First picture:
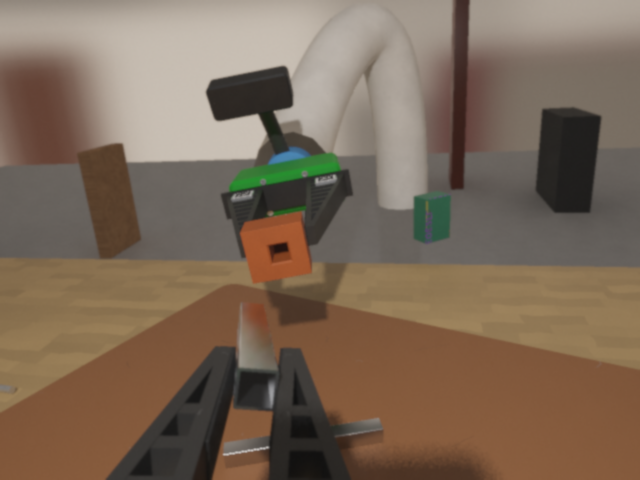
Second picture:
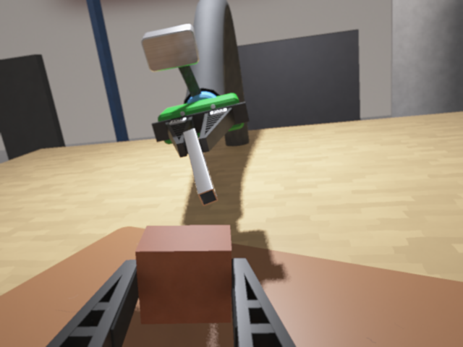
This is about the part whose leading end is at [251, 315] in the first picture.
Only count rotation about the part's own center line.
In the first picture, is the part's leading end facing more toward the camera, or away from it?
away
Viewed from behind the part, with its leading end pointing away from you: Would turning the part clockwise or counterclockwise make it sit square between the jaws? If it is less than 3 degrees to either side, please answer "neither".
counterclockwise
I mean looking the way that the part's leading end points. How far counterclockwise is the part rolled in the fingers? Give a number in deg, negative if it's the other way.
-5
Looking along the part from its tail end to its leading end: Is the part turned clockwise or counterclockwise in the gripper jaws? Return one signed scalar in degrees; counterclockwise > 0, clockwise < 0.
-5
